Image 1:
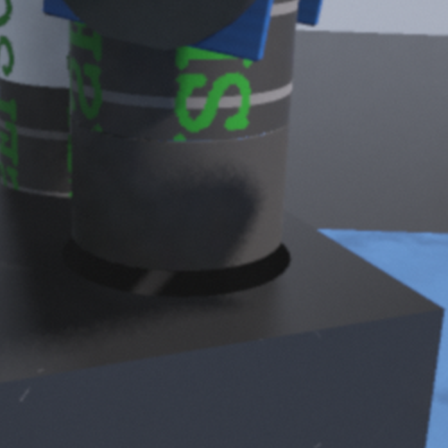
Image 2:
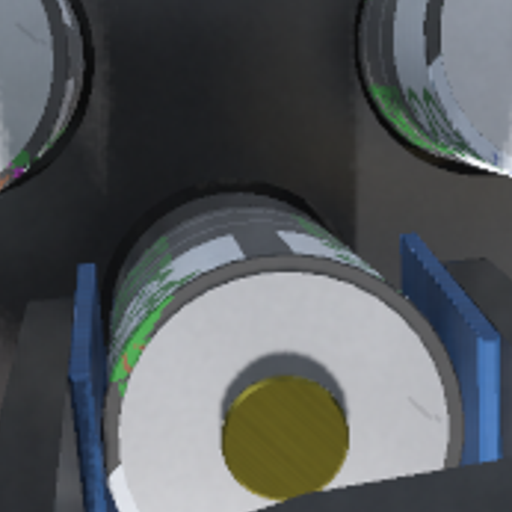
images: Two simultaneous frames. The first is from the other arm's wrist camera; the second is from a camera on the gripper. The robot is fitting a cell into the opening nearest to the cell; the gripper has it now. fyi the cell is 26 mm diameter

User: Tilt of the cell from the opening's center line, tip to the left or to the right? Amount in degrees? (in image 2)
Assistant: 0.0°
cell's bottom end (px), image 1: (176, 234)
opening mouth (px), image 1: (176, 251)
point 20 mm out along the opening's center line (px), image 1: (180, 92)
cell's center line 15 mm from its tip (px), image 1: (179, 115)
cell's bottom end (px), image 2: (234, 316)
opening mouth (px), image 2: (232, 313)
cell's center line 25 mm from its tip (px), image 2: (254, 364)
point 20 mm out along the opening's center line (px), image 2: (247, 349)
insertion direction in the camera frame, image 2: [-0.02, -0.21, 0.98]
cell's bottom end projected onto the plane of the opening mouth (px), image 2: (233, 312)
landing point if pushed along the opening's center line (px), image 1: (176, 251)
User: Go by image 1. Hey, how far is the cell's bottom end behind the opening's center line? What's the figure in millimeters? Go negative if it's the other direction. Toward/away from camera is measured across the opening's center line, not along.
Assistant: 0.1
